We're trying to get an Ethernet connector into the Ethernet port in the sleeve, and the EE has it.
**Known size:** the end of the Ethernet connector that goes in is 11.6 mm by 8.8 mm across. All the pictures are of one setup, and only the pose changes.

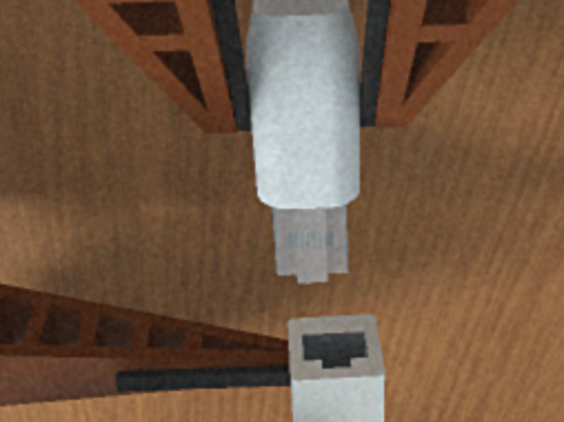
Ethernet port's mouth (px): [334, 345]

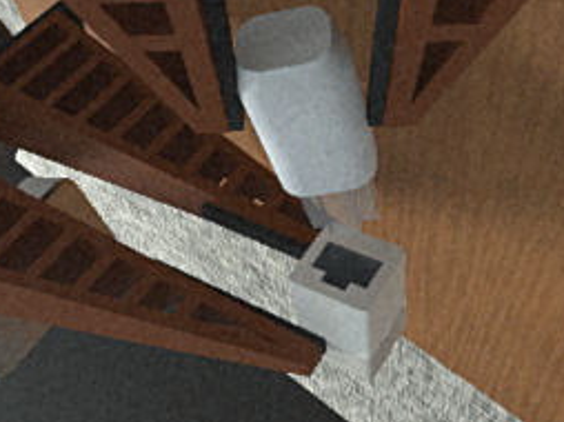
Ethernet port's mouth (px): [347, 264]

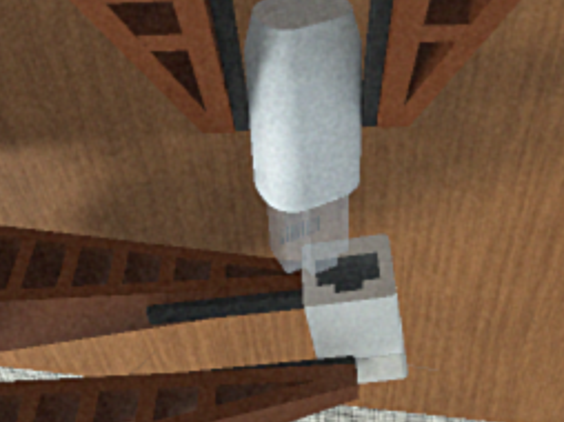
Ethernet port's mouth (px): [347, 269]

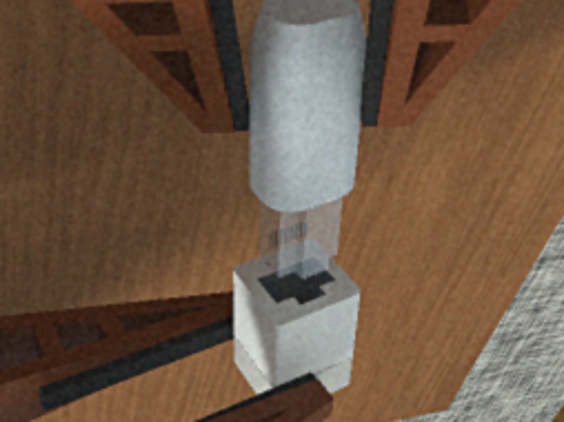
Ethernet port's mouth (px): [296, 279]

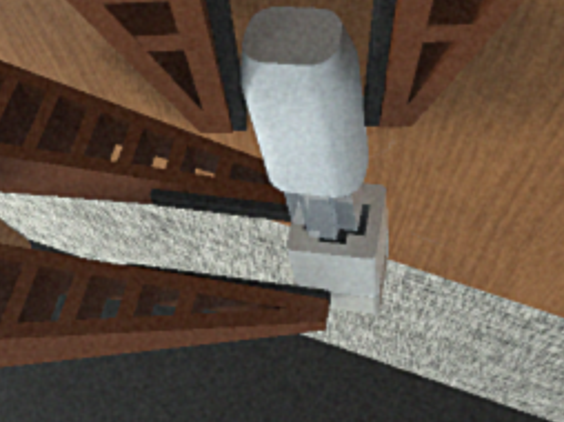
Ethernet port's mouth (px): [336, 217]

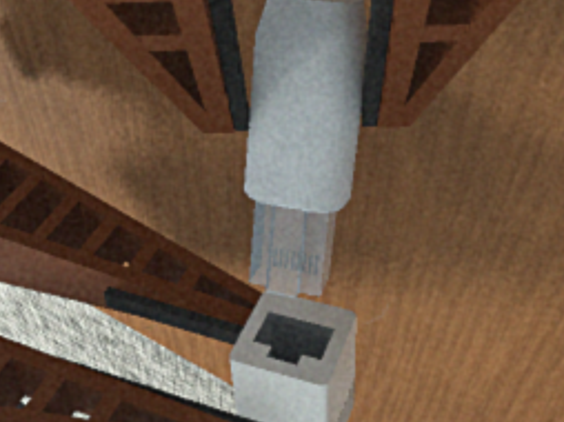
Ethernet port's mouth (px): [294, 335]

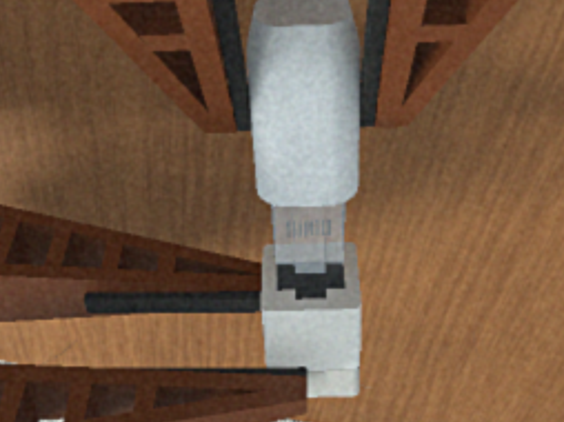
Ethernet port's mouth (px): [310, 275]
